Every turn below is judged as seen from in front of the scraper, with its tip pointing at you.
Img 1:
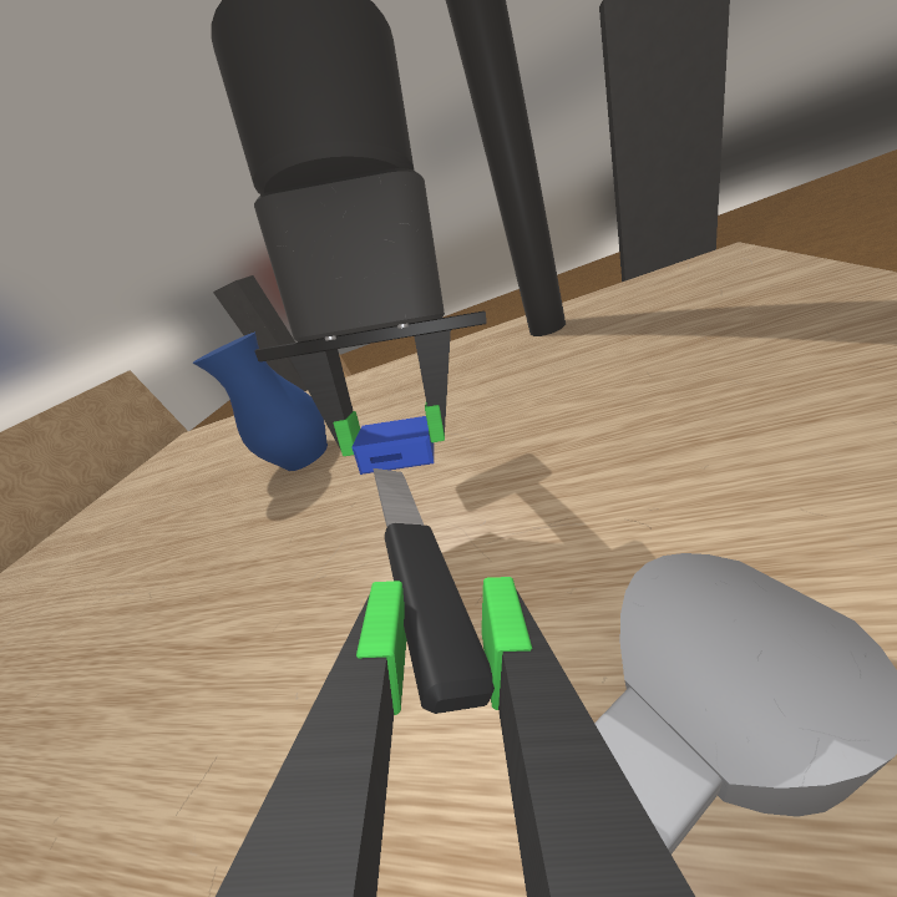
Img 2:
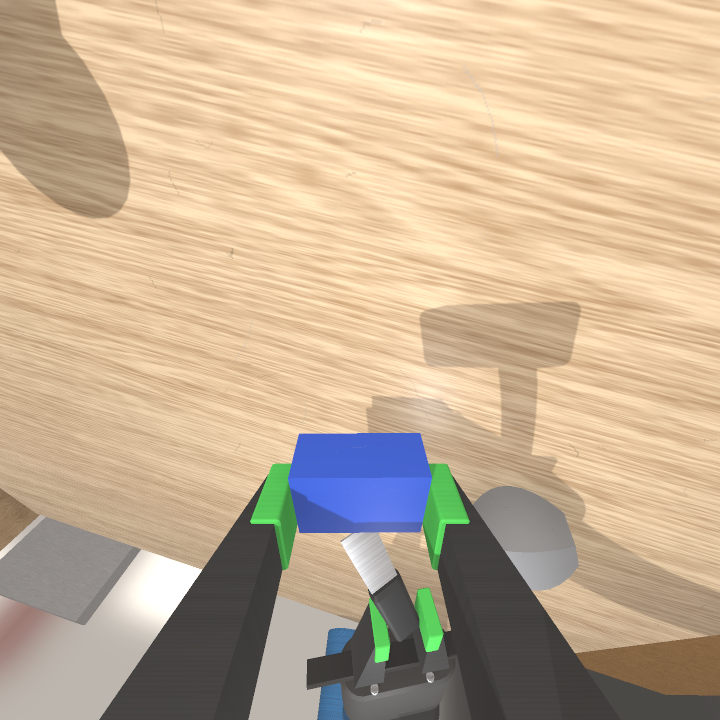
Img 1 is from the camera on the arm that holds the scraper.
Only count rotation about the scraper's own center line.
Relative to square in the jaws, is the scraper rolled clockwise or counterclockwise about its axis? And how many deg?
18° counterclockwise
